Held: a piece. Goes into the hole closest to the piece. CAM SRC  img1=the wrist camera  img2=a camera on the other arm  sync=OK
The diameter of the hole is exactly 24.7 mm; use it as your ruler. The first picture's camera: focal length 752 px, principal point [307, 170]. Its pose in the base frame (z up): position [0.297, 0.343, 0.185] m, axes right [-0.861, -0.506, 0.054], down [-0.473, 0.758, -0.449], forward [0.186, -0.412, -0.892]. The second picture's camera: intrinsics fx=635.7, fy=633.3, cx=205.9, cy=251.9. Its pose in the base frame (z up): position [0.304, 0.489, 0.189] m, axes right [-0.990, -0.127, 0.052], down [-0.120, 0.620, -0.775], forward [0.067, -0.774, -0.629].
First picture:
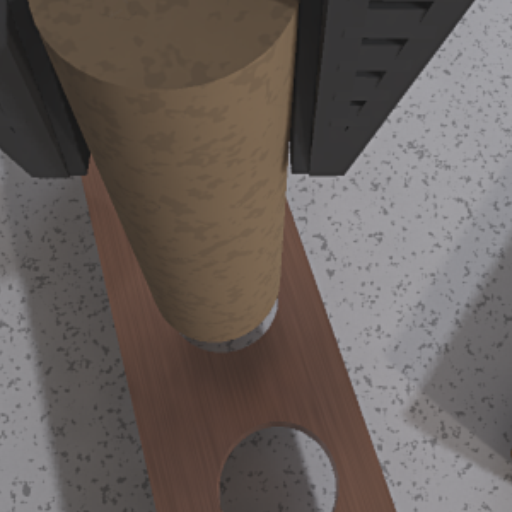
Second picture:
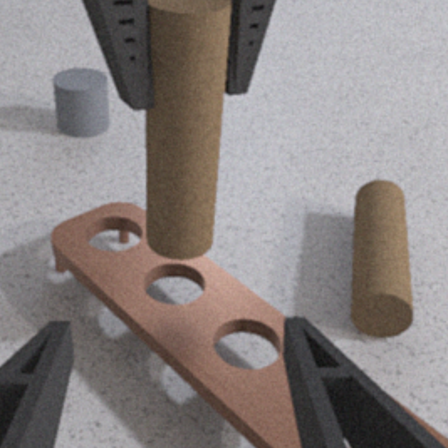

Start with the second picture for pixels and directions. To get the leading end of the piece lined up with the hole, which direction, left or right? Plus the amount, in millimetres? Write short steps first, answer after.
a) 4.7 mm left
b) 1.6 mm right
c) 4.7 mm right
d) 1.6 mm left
Tip at [179, 239], hole at [174, 283]
Gap along the axis ≈ 25.2 mm
Pushed straight in, it lands at [178, 289]
Its miss has a component of 4.0 px right
Scale that way ≈ 2.55 px/mm
Offset = 4.0 / 2.55 = 1.6 mm
Final answer: d
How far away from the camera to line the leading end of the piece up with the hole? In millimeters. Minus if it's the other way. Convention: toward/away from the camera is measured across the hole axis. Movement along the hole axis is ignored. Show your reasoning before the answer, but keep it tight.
The second picture: tip at [179, 239], hole at [174, 283]
The first picture: tip at [216, 279], hole at [223, 297]
Let g be the gap along the axis, d the offset away from the second picture's camera, and s the offset to the right in the second picture
s ≈ 1.6 mm
In the second picture it looks 16.2 mm out along the axis: 0.74 g + 0.67 d = 16.2
In the first picture it looks -0.8 mm across the axis (right is positive): 0.55 d + 0.84 s = -0.8
Solving: g = 25.4 mm, d = -3.9 mm
Final answer: 3.9
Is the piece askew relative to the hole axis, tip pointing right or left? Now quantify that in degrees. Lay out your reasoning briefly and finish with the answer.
Tip at [179, 239]
50 mm back along its center line: [184, 114]
If it were straight, that would be at [184, 114]
The difference has a component of 0.0 px right
At about 3.17 px/mm, that's 0.0 / 3.17 = 0.0 mm
Its rear end leans asin(0.0 / 50) = 0° that way
Final answer: 0°
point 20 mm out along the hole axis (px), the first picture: [218, 267]
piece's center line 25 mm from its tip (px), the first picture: [208, 229]
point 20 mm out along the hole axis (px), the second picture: [175, 243]
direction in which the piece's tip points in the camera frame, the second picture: [-0.05, 0.78, 0.63]
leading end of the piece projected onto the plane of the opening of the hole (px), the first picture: [222, 315]
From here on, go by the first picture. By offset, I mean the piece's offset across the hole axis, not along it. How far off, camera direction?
4.0 mm too close to the camera.
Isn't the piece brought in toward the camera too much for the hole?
Yes
